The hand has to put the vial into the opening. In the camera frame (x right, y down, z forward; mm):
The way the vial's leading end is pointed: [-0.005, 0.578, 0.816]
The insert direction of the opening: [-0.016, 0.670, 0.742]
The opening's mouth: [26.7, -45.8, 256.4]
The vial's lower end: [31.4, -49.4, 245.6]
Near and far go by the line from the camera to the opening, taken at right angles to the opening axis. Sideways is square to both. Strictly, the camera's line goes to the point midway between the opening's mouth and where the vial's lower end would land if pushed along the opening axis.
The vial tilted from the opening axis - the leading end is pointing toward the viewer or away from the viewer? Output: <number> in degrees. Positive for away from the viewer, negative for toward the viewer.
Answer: 7

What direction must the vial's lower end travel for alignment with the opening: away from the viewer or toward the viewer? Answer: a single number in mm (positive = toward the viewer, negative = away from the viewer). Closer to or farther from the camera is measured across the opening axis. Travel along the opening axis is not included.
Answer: -4

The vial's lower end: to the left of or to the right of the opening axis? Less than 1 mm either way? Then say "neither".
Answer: Right
